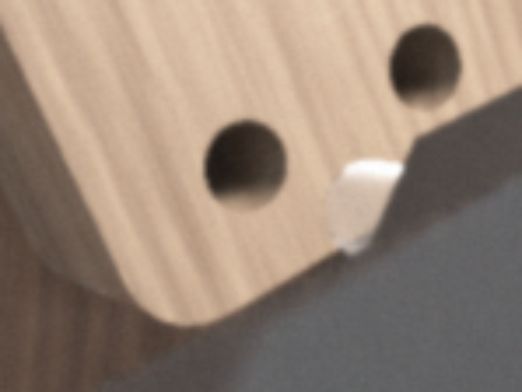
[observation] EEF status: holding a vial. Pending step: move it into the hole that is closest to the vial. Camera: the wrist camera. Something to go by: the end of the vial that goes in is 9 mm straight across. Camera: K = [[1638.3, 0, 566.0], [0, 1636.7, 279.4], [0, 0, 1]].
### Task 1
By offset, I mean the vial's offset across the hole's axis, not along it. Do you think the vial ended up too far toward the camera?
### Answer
Yes
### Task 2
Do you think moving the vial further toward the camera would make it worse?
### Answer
Yes
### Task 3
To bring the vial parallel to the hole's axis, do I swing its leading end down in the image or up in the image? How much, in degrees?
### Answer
2° up
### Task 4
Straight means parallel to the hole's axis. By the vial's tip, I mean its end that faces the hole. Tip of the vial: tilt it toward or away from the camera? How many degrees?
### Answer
Toward, 8°
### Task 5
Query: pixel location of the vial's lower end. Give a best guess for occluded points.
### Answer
(363, 208)
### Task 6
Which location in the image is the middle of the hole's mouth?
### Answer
(246, 166)
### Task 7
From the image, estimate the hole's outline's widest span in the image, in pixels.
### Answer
93
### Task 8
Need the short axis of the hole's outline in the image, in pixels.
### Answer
84
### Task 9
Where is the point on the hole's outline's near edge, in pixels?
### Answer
(204, 155)
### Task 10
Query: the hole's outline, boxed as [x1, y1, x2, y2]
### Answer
[202, 119, 287, 212]
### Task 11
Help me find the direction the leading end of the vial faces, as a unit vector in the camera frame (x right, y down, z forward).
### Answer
[-0.51, -0.11, 0.85]
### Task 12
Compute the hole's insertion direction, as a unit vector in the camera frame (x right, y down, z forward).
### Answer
[-0.61, -0.17, 0.77]
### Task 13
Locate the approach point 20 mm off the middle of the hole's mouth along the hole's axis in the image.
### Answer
(338, 188)
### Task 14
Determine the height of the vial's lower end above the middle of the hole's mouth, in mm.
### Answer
28
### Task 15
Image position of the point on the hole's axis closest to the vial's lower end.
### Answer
(378, 198)
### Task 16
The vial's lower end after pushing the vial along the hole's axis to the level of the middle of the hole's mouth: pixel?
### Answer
(232, 174)
